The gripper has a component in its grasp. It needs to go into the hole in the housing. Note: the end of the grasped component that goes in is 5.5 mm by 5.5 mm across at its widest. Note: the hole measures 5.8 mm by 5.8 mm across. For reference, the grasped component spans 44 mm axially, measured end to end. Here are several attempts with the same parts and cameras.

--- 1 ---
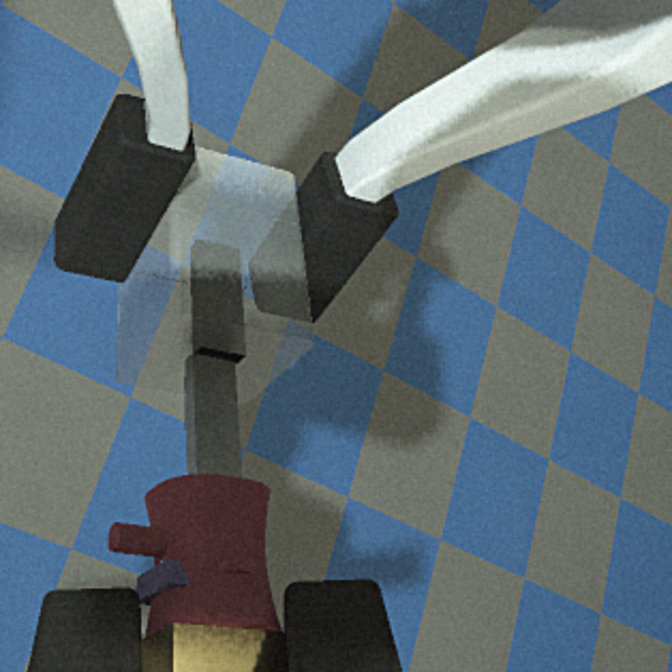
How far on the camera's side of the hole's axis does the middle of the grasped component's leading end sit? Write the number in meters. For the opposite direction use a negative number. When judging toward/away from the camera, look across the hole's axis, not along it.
0.000

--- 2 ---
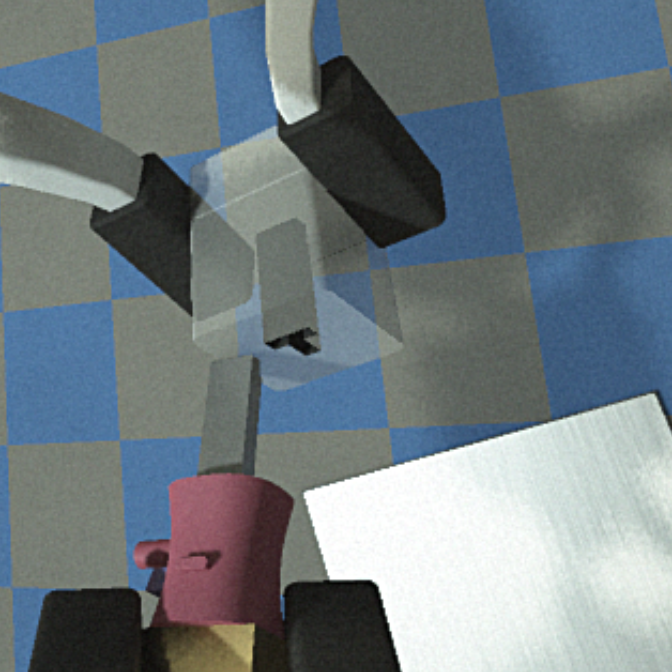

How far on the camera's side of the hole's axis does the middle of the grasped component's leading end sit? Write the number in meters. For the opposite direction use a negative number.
-0.003

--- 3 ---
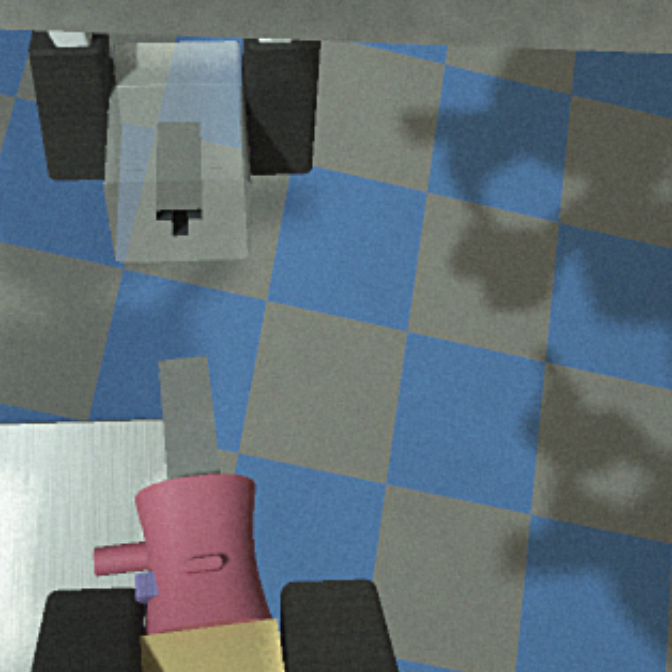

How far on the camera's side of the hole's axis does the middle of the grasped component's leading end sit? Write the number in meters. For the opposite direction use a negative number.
-0.001

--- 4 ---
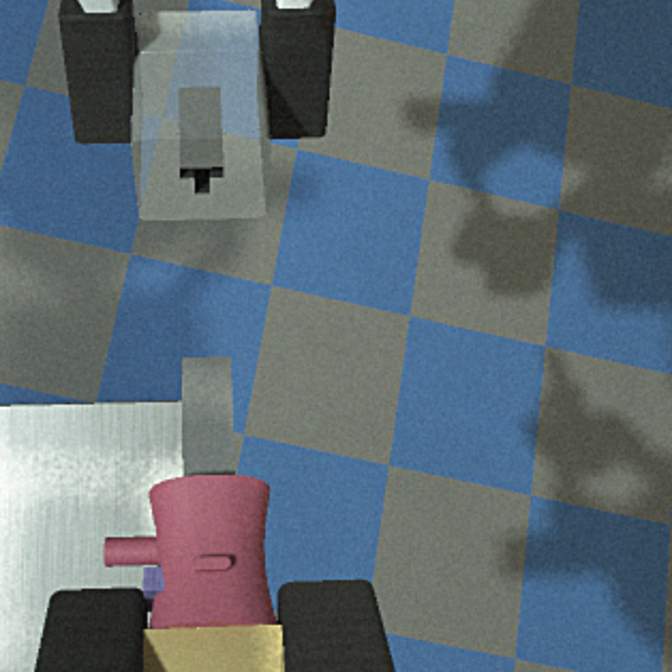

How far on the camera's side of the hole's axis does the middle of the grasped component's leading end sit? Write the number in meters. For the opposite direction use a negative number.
0.000

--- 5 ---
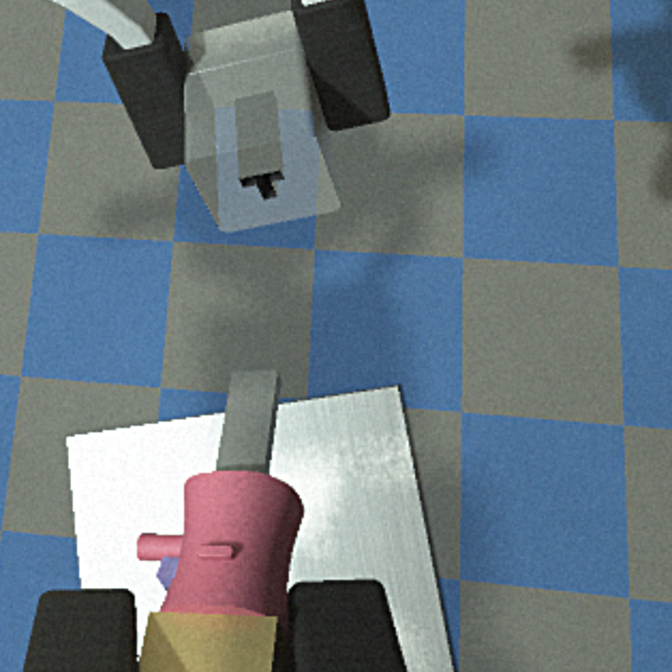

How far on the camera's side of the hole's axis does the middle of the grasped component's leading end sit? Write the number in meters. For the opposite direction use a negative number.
-0.001

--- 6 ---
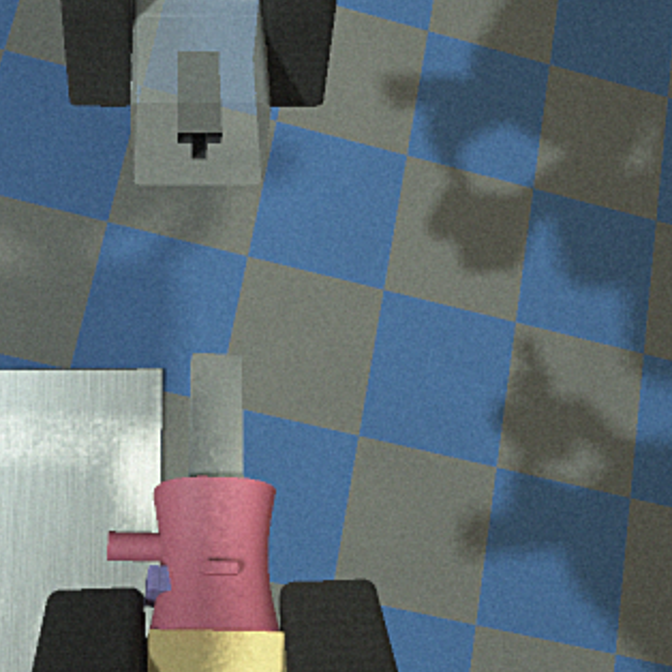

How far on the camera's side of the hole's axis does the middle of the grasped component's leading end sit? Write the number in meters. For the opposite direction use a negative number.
-0.002

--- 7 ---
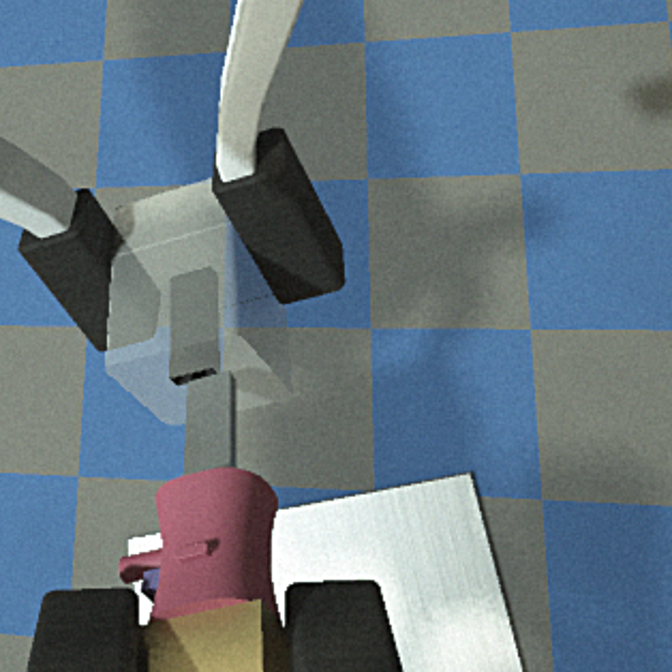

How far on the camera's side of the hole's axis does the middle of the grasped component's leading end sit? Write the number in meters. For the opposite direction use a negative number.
0.002
